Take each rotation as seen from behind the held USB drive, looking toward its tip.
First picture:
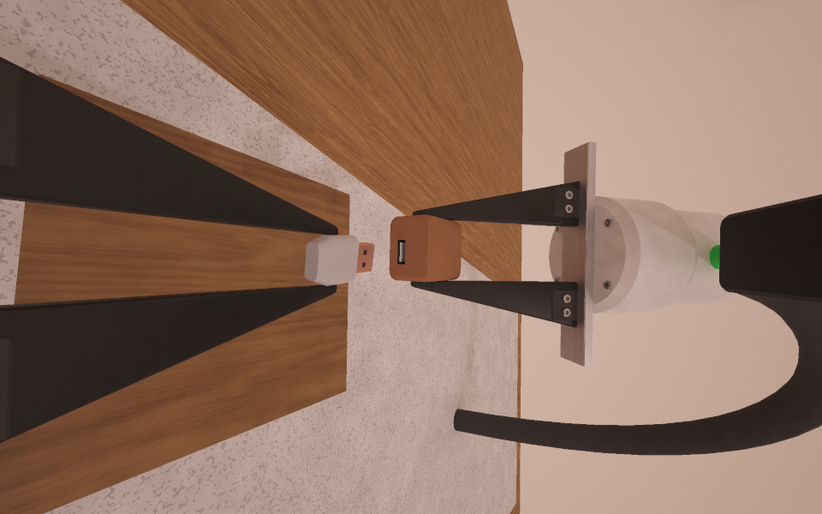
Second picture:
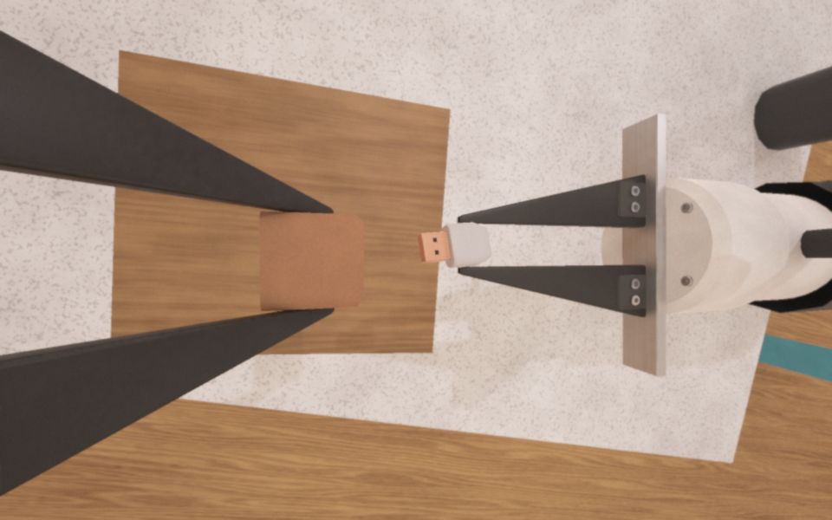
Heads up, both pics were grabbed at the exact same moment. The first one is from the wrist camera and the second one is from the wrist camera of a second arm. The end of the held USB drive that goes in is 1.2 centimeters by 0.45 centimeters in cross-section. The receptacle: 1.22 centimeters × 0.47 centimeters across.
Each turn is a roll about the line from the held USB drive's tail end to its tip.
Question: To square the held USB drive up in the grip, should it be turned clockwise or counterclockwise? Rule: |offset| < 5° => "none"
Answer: Counterclockwise
